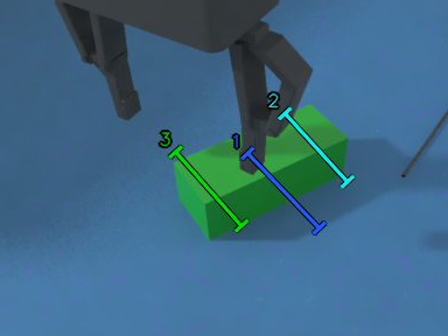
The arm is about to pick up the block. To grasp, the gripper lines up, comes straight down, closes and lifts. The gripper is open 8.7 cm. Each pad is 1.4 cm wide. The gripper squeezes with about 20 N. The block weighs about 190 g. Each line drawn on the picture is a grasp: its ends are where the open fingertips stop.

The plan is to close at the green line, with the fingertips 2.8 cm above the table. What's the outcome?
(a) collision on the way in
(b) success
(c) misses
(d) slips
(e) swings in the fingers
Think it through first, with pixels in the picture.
Open fingertips: [175, 151] and [241, 225]
Way in: clear.
The fingers overlap it by 1.0 cm from their tips.
Width at the pads: 4.6 cm
Once gripped, the pads press on it head-on.
Weight: about 190 g
Center of mass: [262, 169], 4.7 cm horizontally from the middle of where it's gripped
The pads can hold that.
Answer: b
